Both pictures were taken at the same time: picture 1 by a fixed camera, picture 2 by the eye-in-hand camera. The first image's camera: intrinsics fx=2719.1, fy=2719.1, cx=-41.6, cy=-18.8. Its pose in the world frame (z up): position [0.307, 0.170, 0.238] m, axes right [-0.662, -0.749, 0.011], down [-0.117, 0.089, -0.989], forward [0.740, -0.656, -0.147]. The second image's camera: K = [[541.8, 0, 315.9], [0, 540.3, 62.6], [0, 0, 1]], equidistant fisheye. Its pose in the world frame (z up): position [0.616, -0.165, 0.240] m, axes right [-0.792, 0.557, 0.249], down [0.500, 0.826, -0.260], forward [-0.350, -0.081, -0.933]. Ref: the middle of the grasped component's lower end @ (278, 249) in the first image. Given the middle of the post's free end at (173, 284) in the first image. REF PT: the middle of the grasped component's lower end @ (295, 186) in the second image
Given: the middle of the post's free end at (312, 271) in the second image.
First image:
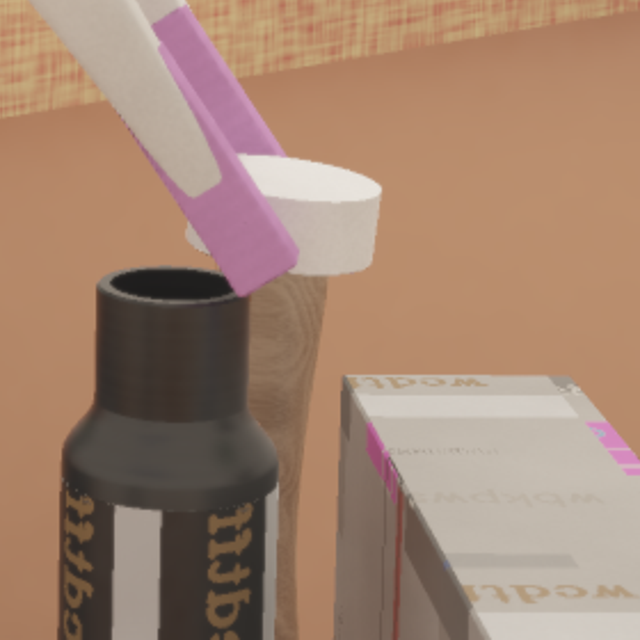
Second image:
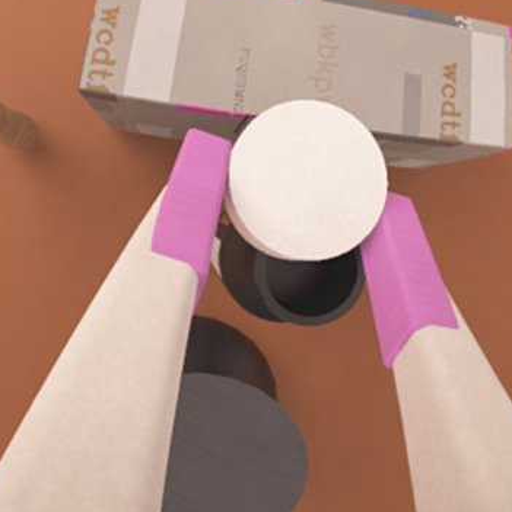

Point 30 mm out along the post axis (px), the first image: (177, 100)
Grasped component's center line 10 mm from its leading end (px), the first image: (286, 189)
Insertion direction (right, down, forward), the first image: [-0.01, 0.99, 0.15]
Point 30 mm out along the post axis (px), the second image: (358, 290)
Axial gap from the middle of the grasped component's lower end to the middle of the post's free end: 4.2 mm
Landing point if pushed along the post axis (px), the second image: (291, 187)
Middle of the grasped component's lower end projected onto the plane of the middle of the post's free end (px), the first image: (277, 274)
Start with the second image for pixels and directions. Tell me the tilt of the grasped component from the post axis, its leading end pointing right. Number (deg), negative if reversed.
-1
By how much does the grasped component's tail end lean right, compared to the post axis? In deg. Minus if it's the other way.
1
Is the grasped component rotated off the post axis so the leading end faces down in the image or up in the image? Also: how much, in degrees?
Down, 5°
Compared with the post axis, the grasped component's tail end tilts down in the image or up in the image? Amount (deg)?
Up, 5°
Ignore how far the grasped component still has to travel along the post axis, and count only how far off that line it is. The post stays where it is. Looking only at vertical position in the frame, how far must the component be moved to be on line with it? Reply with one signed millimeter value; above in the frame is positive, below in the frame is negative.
-18.1 mm
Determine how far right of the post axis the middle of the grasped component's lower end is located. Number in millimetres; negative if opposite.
-4.6
